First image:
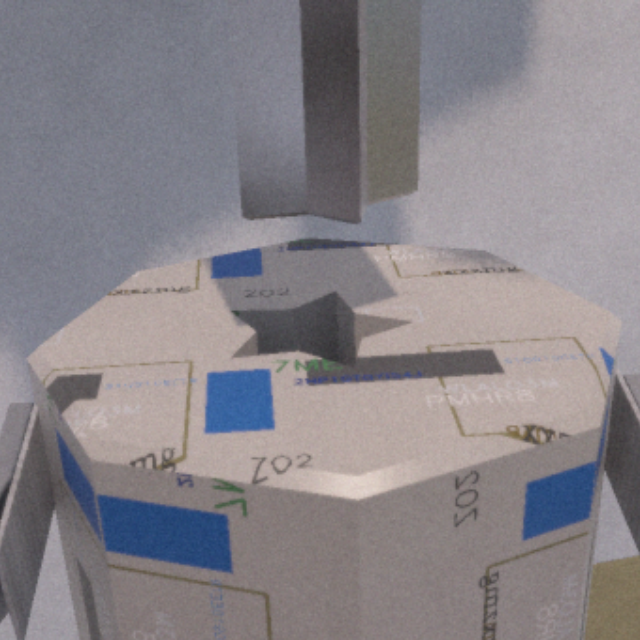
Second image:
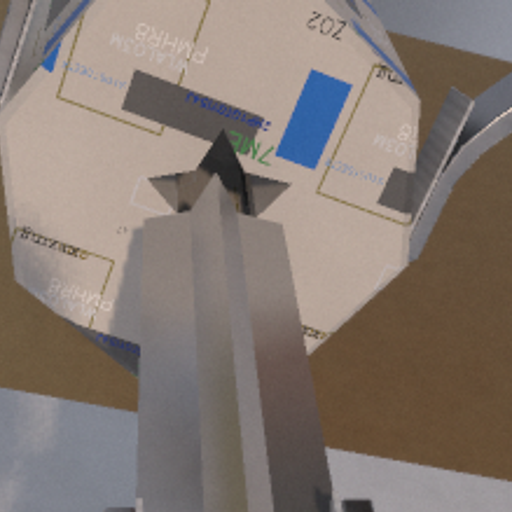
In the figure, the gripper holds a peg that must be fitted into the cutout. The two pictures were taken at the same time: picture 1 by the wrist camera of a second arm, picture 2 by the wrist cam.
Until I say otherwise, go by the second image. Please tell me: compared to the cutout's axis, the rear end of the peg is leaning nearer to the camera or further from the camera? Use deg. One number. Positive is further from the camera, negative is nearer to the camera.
0
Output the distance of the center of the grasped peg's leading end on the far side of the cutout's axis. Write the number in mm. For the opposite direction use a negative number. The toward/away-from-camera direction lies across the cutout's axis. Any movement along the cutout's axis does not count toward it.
-0.4
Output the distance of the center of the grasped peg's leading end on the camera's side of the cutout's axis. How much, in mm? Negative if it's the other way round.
0.4
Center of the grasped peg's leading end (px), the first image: [320, 200]
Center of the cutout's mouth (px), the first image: [312, 328]
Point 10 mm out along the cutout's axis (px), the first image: [310, 259]
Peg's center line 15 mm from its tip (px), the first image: [317, 81]
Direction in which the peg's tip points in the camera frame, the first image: [0.04, 0.87, 0.50]
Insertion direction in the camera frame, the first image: [0.04, 0.87, 0.50]
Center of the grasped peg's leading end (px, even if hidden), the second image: [211, 241]
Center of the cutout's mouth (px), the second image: [217, 204]
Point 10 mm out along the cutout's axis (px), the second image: [219, 225]
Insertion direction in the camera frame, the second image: [-0.01, -0.60, 0.80]
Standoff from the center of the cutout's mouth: 17.9 mm
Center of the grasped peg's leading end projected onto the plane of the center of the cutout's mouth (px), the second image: [208, 202]
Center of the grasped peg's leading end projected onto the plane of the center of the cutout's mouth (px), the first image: [324, 326]
